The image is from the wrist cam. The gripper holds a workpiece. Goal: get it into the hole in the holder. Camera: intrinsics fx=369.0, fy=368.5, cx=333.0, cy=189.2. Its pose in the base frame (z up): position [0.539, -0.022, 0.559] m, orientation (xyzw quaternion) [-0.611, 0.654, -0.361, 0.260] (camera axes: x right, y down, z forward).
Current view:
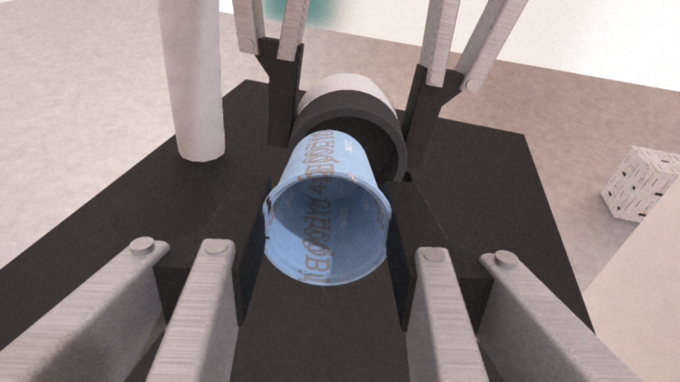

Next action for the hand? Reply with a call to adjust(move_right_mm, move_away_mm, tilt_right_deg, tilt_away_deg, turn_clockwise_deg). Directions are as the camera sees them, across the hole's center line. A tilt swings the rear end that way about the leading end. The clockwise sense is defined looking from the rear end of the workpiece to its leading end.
adjust(7.0, 4.8, -1, 7, 0)
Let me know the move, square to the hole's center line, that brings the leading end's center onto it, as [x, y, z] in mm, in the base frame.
[-1.2, -7.3, -4.2]
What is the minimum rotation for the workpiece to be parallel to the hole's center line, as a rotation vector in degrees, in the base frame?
[-1, -7, 0]
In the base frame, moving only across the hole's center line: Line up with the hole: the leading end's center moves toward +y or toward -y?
-y
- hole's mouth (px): (346, 164)
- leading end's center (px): (328, 167)
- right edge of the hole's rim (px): (398, 165)
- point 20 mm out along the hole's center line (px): (346, 192)
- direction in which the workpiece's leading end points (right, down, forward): [0.01, -0.47, 0.88]
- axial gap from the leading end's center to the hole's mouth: 10.5 mm
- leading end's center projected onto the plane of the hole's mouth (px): (329, 153)
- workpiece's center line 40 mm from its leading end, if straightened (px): (324, 238)
